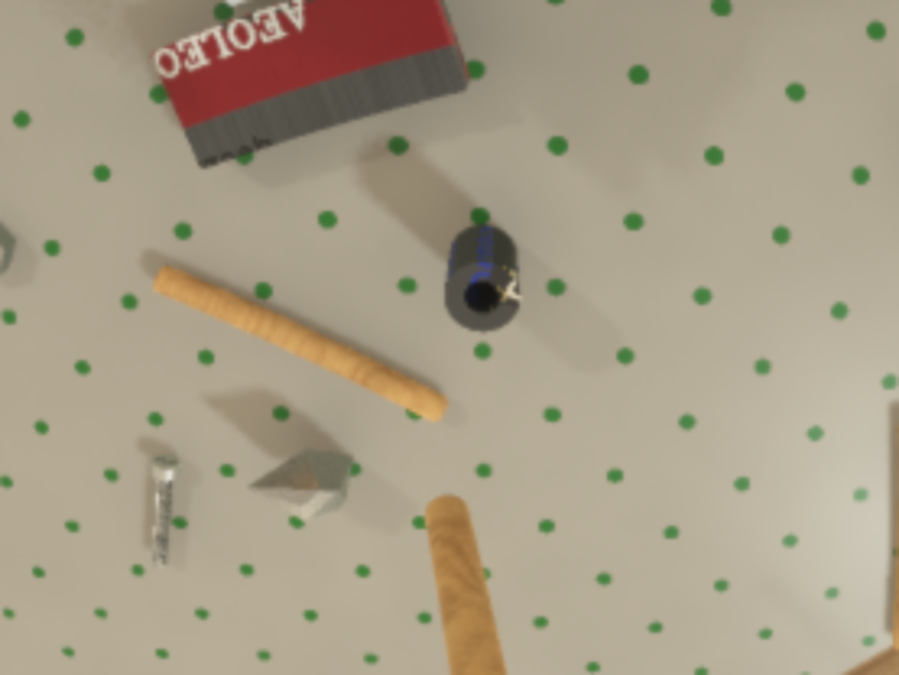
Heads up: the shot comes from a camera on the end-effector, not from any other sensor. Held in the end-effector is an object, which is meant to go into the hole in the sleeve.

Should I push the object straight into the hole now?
Not yet. Swing the object's tail end 9° to the left and 3° away from the viewer, pivoting on its leading end. Move the object 3.2 mm to the right and 13.1 mm toward the viewer. Then push it straight in.
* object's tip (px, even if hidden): (446, 511)
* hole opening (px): (482, 297)
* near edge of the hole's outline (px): (483, 281)
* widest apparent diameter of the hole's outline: 37 px
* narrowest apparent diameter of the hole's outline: 33 px
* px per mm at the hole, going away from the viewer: 4.9
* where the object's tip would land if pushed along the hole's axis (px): (460, 358)
